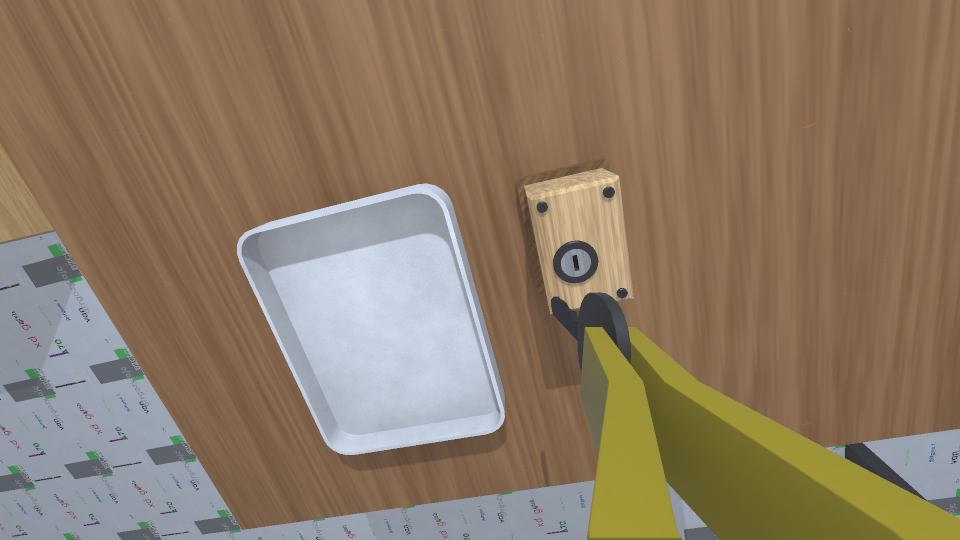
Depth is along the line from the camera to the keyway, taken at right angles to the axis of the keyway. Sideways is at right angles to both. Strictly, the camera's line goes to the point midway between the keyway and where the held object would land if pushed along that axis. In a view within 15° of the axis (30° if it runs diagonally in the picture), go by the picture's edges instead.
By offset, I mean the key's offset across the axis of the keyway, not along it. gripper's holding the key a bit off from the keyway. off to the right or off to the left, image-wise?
to the left
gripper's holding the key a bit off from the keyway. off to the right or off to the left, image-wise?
to the left
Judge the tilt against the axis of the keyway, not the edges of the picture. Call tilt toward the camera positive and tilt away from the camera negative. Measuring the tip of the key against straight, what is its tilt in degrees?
-6°
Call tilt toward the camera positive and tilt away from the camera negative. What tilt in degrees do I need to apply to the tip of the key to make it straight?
+6°
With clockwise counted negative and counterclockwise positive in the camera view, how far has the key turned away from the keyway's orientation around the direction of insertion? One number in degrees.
-13°
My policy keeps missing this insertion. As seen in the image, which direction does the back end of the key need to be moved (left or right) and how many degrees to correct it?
Left, 12 degrees
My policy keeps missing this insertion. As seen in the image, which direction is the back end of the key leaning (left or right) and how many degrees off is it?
Right, 12 degrees
